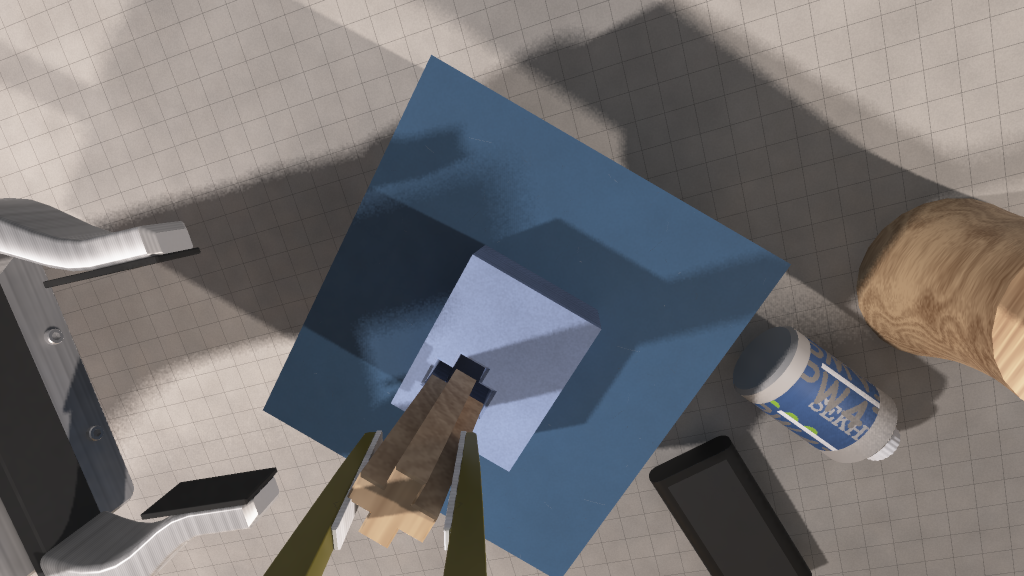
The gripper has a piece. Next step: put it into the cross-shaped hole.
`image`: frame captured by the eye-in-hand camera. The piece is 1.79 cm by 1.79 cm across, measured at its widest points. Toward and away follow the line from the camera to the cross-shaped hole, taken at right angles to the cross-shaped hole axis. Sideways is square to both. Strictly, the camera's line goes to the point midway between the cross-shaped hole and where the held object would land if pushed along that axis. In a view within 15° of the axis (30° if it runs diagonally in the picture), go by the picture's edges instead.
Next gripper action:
It's lined up and straight, so guide it straight in.
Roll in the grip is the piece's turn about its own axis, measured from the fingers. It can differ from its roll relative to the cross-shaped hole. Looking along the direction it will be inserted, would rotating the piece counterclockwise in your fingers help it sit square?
Yes
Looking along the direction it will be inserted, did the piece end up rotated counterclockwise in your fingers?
No
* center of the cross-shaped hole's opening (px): [458, 388]
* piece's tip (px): [452, 397]
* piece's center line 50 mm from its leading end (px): [396, 499]
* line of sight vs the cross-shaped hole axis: 27°
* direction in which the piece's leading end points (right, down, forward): [0.12, -0.21, 0.97]
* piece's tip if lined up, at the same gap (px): [452, 398]
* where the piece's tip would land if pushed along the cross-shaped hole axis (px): [458, 387]
